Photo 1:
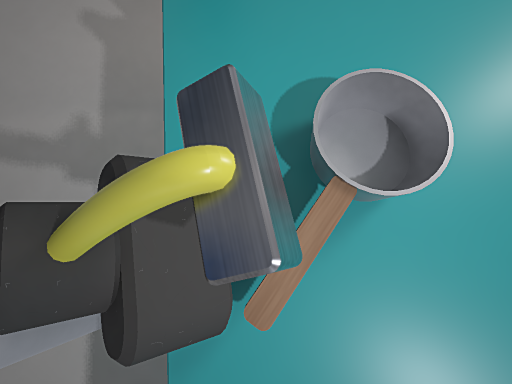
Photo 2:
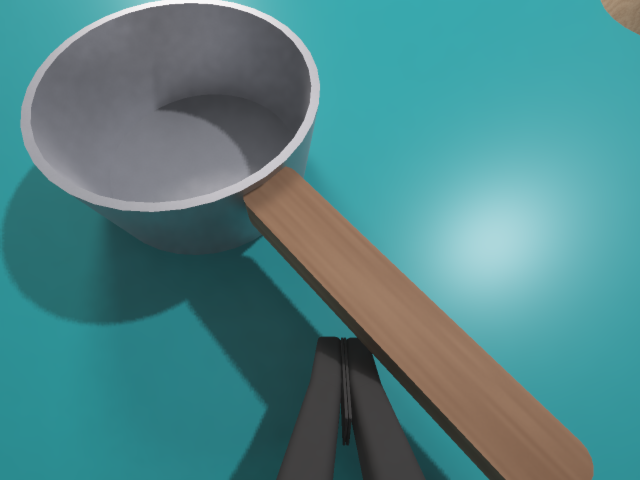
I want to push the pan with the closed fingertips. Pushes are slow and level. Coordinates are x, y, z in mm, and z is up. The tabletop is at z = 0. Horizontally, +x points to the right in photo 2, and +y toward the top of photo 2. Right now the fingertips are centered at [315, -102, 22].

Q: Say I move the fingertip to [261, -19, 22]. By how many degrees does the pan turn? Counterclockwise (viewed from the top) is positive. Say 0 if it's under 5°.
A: 0

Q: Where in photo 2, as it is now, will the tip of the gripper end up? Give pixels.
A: [218, 160]

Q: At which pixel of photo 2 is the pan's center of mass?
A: [210, 153]

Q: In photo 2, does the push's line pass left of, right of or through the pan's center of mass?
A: Through it
